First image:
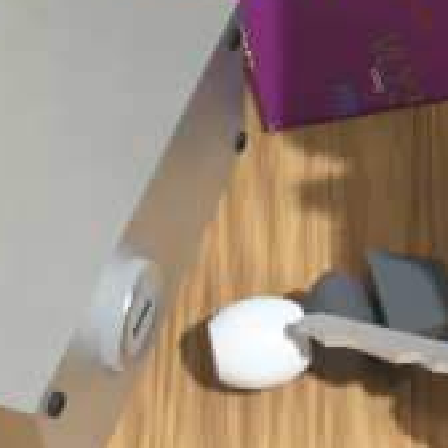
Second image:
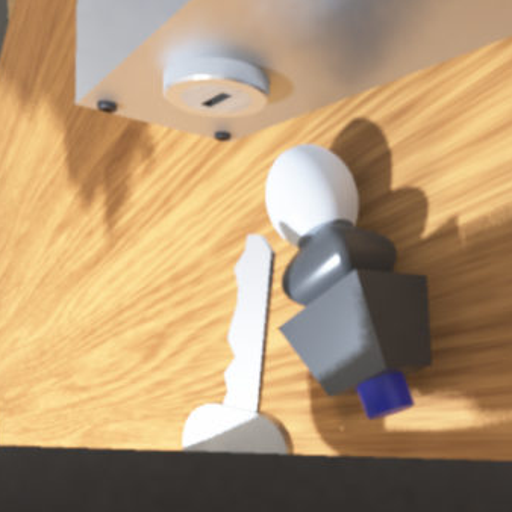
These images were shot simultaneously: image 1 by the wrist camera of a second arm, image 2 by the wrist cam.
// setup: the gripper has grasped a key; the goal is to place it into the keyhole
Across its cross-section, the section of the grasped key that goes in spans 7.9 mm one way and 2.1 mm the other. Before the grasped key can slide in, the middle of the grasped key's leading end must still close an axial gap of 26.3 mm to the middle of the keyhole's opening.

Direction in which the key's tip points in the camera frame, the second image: [0.09, -0.99, -0.07]
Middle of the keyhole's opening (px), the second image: [216, 99]
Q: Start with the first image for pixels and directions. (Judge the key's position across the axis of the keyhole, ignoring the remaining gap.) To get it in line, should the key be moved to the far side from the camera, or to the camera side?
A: To the camera side, 8.6 mm.
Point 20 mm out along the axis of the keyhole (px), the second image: [211, 204]
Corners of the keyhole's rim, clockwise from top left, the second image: [200, 104], [222, 92], [233, 95], [210, 107]
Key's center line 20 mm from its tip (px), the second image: [246, 340]
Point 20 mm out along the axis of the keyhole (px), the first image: [247, 346]
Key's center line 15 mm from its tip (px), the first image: [376, 342]
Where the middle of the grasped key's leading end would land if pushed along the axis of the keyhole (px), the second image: [263, 90]
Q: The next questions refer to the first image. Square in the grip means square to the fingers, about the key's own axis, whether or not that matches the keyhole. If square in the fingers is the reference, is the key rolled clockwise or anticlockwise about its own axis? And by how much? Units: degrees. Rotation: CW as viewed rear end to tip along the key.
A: 30° anticlockwise
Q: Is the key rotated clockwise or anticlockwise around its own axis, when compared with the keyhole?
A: Clockwise
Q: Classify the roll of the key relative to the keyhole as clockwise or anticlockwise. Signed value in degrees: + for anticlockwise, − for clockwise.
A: -25
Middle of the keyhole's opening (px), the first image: [141, 317]
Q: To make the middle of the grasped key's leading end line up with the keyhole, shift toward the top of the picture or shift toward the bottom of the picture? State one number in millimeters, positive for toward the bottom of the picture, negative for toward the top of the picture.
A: +6.5
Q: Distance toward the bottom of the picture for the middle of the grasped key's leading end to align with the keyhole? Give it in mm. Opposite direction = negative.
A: +6.5
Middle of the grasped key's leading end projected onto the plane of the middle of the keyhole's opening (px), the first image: [163, 286]
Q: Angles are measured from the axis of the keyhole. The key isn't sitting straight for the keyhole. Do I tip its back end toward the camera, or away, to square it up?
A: Away
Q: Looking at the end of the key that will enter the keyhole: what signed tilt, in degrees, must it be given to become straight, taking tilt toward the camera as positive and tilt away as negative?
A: 2°
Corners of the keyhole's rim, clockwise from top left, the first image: [149, 295], [150, 303], [133, 339], [132, 332]
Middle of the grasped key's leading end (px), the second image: [256, 235]
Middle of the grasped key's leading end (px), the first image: [298, 323]
